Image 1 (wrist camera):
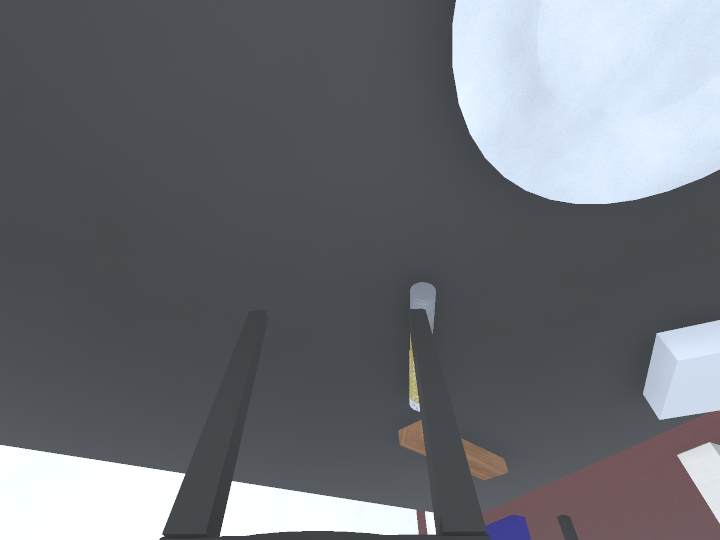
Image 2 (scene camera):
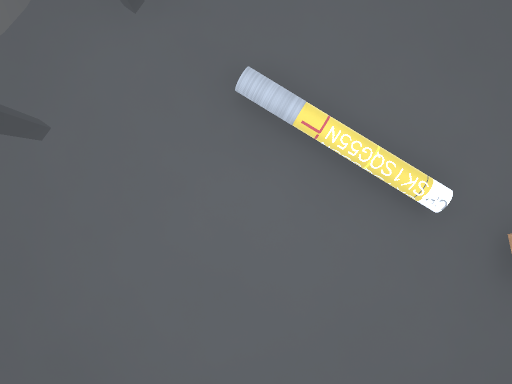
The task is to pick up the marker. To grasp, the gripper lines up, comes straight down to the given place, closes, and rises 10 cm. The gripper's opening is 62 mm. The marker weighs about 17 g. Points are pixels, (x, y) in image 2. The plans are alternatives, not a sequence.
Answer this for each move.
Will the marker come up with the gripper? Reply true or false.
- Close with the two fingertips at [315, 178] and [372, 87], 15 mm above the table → false
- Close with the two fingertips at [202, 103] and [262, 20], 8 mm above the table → false
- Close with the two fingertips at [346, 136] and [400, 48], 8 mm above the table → false
